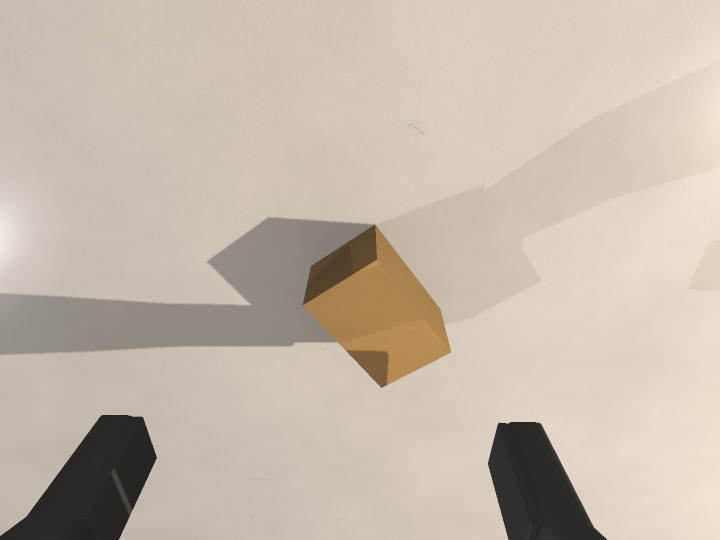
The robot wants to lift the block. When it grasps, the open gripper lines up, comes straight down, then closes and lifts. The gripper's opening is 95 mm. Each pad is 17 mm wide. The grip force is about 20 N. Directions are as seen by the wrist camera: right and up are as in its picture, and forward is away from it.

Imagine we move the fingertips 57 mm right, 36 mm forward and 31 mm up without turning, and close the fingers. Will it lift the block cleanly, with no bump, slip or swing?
No

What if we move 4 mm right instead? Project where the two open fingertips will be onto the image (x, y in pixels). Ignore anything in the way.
(164, 436) and (505, 442)
